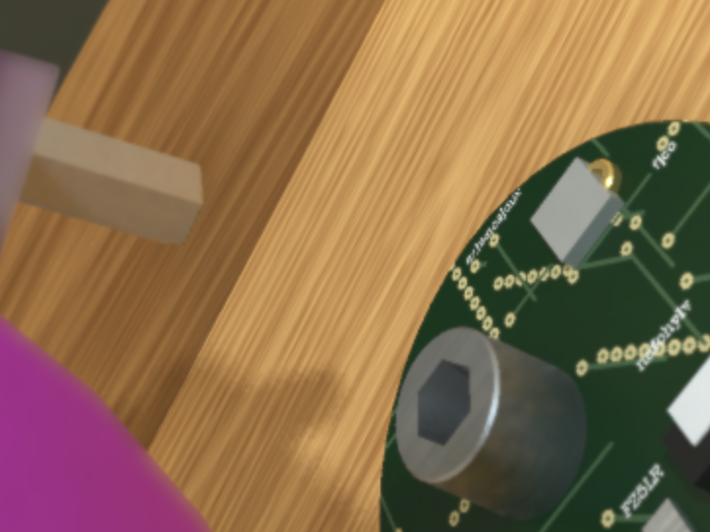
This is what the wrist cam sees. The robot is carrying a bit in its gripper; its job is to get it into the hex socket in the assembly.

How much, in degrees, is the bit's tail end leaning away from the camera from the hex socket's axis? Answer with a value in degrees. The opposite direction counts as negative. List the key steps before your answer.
Tip at (185, 205)
10 mm back along its center line: (103, 181)
If it were straight, that would be at (106, 168)
The difference has a component of 1.3 px closer to the camera
At about 3.31 px/mm, that's 1.3 / 3.31 = 0.4 mm
Its tail end leans asin(0.4 / 10) = 2° that way, so its tip points farther from the camera
Final answer: -2
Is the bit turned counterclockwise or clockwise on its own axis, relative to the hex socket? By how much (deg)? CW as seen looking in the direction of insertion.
4 degrees counterclockwise
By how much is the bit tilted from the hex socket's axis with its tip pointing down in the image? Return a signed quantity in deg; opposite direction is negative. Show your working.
Tip at (185, 205)
10 mm back along its center line: (103, 181)
If it were straight, that would be at (106, 168)
The difference has a component of 12.4 px down in the image
At about 9.52 px/mm, that's 12.4 / 9.52 = 1.3 mm
Its tail end leans asin(1.3 / 10) = 7° that way, so its tip points up in the image
Final answer: -7
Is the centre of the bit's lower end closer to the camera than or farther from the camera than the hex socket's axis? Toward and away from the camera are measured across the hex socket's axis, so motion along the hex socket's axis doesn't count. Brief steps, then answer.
Tip at (185, 205), hex socket at (443, 401)
Gap along the axis ≈ 40.6 mm
Pushed straight in, it lands at (483, 344)
Its miss has a component of 17.7 px closer to the camera
Scale that way ≈ 5.37 px/mm
Offset = 17.7 / 5.37 = 3.3 mm
Final answer: closer
